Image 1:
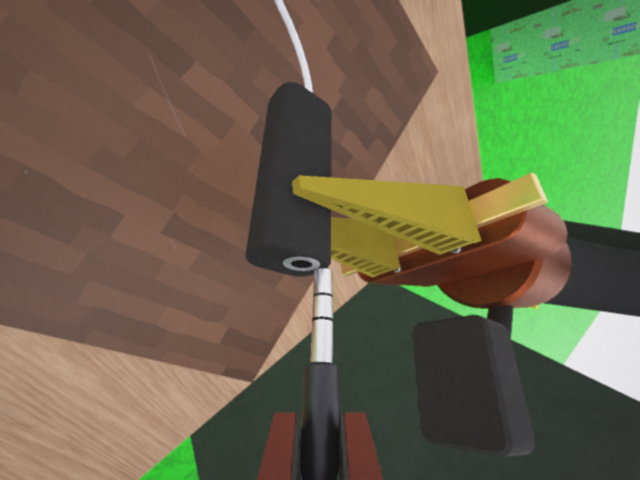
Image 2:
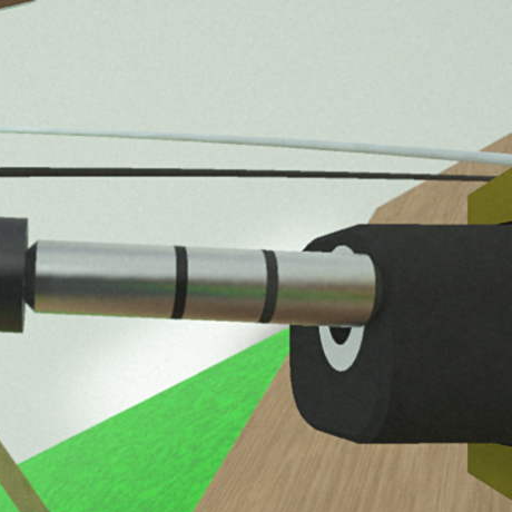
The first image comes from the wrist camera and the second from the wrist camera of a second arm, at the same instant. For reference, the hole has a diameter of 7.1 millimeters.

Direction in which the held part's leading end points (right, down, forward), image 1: [0.02, -0.87, 0.50]
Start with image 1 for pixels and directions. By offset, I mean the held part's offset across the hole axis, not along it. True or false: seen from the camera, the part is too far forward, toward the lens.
False
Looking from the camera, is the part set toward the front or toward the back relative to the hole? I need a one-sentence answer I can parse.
It is set toward the back.
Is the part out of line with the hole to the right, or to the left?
right
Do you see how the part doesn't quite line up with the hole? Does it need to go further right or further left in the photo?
It needs to go further left.
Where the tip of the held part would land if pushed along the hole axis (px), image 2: (375, 291)
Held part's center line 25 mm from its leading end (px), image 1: (321, 348)
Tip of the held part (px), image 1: (323, 269)
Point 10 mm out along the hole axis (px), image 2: (237, 308)
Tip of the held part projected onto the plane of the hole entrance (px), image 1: (323, 269)
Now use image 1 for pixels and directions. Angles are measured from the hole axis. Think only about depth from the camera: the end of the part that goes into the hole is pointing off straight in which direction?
Away from the camera
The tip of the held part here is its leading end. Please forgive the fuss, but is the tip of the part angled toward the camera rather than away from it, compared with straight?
No
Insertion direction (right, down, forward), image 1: [0.02, -0.89, 0.45]
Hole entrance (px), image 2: (340, 308)
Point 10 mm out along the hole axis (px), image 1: (299, 294)
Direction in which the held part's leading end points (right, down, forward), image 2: [1.00, 0.04, 0.02]
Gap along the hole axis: 0 mm
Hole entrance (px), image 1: (301, 264)
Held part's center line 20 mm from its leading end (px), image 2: (141, 281)
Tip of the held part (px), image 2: (372, 291)
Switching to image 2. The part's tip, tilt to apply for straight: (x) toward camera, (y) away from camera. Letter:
y
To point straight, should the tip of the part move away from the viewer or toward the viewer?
away
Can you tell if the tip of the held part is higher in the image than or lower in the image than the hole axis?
Higher
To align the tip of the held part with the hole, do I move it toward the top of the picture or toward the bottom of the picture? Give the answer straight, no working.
Down
